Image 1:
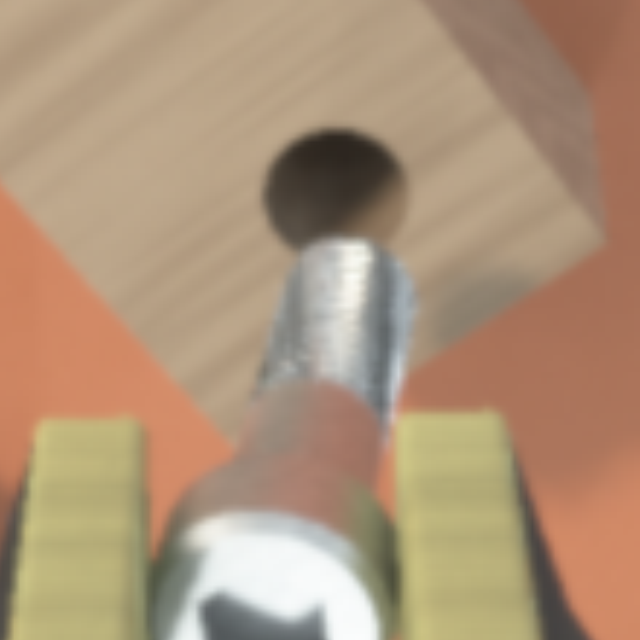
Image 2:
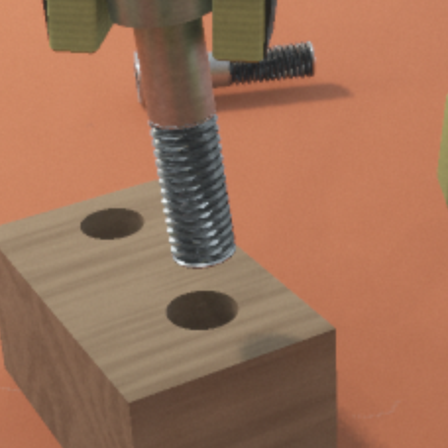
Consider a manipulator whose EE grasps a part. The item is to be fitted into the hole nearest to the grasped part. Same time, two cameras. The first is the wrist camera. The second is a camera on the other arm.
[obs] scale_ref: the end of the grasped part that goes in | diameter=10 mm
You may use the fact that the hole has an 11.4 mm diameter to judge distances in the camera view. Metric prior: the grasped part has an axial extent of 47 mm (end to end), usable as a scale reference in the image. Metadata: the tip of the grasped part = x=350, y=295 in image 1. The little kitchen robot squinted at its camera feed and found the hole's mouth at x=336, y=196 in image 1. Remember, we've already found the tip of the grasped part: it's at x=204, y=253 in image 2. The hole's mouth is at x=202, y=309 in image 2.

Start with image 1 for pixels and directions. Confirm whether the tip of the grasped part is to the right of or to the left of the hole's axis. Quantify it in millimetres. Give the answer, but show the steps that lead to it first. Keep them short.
Leading end at x=350, y=295, hole at x=336, y=196
Gap along the axis ≈ 11.8 mm
Pushed straight in, it lands at x=354, y=228
Its miss has a component of 20.3 px to the right
Scale that way ≈ 12.97 px/mm
Offset = 20.3 / 12.97 = 1.6 mm
Final answer: 1.6 mm right

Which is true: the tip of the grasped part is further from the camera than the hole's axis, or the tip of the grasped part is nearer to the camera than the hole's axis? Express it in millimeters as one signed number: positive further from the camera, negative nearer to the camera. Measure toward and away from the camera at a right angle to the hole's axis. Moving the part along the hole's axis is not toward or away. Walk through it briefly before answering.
Image 1: leading end at x=350, y=295, hole at x=336, y=196
Image 2: leading end at x=204, y=253, hole at x=202, y=309
Let g be the gap along the axis, d the offset away from image 1's camera, and s the offset to the right in image 1
s ≈ 1.6 mm
In image 1 it looks 7.1 mm out along the axis: 0.41 g + 0.91 d - 0.01 s = 7.1
In image 2 it looks 8.4 mm out along the axis: 0.84 g - 0.52 d - 0.13 s = 8.4
Solving: g = 11.8 mm, d = 2.5 mm
Final answer: 2.5

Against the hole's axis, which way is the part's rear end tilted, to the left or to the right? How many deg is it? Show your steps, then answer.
Leading end at x=350, y=295
30 mm back along its center line: x=299, y=494
If it were straight, that would be at x=338, y=499
The difference has a component of 39.4 px to the left
At about 15.39 px/mm, that's 39.4 / 15.39 = 2.6 mm
Its rear end leans asin(2.6 / 30) = 5° that way, so its leading end points to the right
Final answer: 5 degrees left
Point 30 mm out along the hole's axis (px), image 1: x=323, y=378
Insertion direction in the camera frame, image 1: [0.04, -0.54, 0.84]
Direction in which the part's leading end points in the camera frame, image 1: [0.13, -0.53, 0.84]
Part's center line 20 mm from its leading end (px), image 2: x=184, y=132
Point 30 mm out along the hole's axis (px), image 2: x=190, y=135
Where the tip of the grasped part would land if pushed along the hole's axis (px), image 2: x=208, y=319

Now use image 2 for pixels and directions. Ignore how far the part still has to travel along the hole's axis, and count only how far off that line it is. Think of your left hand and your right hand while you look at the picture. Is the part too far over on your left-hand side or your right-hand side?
It's too far over on the right-hand side.

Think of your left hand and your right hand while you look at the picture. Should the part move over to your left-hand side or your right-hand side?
It should move over to the left-hand side.
